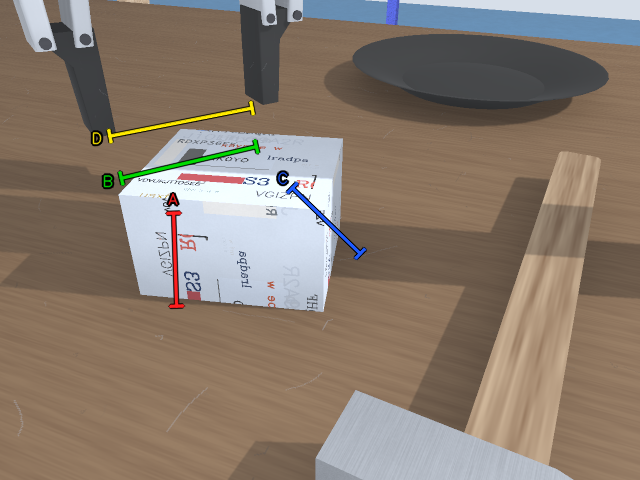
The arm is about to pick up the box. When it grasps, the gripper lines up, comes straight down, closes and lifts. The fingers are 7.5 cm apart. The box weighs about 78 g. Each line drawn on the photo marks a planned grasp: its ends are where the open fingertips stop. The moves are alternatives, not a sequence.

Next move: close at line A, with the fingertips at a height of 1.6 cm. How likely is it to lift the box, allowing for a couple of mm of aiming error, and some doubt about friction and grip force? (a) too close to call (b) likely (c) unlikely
c

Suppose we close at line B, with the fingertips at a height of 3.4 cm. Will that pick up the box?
No
